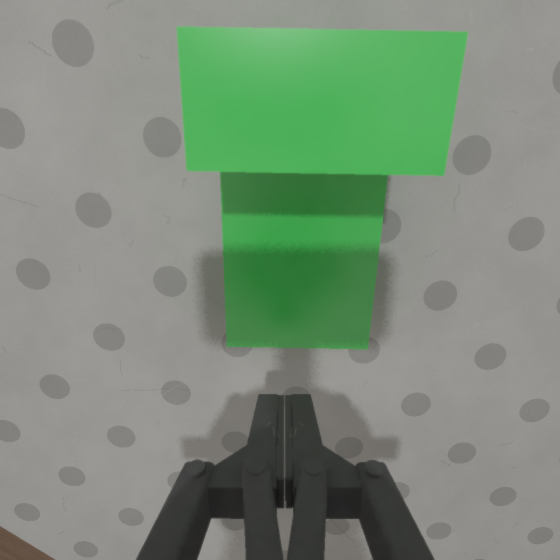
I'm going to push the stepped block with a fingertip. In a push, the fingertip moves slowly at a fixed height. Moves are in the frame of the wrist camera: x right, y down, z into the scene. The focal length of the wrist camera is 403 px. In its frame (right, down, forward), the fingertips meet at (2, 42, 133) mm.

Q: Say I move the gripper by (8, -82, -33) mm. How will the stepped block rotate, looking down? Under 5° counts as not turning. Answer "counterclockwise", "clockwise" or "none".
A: none
